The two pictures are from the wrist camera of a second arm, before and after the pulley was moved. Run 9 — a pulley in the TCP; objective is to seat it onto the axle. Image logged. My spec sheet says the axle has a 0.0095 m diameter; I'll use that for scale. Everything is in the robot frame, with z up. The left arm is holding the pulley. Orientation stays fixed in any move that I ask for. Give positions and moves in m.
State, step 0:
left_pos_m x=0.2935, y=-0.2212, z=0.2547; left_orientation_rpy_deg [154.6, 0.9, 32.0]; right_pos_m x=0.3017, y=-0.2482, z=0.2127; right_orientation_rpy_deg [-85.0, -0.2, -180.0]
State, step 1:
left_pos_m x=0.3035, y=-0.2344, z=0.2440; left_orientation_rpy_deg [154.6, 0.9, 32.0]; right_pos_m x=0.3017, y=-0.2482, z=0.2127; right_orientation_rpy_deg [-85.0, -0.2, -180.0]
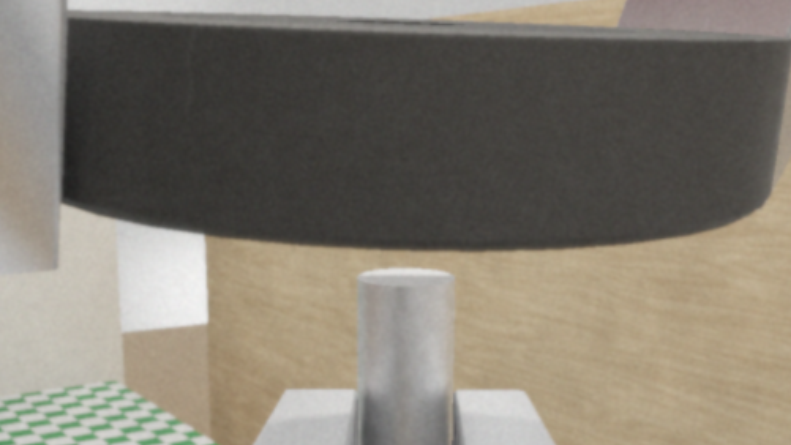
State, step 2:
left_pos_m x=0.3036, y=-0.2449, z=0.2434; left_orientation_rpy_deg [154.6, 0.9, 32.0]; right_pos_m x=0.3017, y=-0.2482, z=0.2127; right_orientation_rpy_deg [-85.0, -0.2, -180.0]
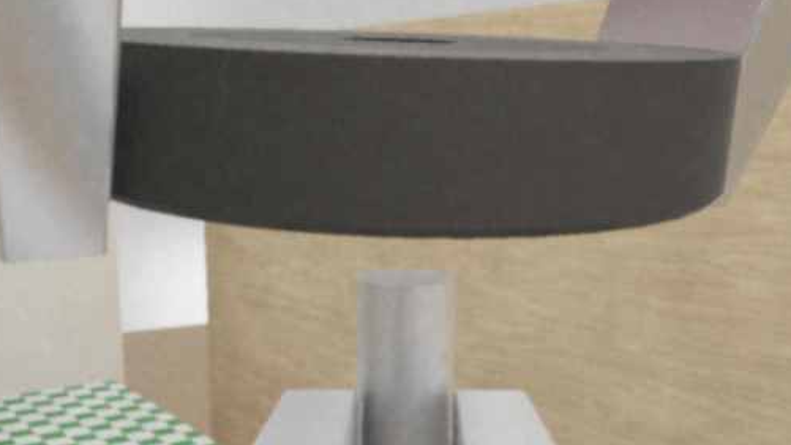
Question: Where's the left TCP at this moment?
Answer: x=0.3036, y=-0.2449, z=0.2434
